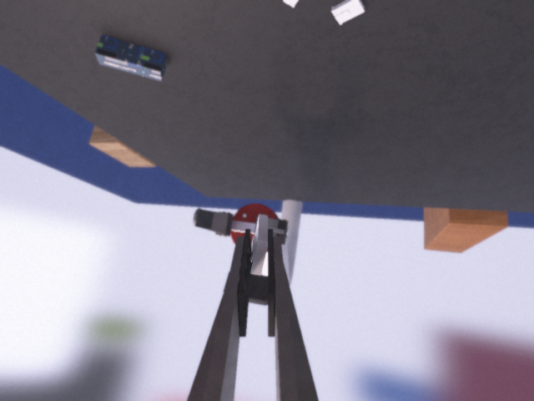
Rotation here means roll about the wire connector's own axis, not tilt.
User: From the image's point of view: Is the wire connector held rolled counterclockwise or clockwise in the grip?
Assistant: Clockwise
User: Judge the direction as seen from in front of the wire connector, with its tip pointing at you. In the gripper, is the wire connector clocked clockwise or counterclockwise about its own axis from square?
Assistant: Counterclockwise
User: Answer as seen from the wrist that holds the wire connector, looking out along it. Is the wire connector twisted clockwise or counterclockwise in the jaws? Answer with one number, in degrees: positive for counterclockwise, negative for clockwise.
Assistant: -11.2
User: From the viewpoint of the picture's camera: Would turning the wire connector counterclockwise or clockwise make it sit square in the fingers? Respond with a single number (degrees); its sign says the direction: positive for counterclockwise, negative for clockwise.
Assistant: 11.2
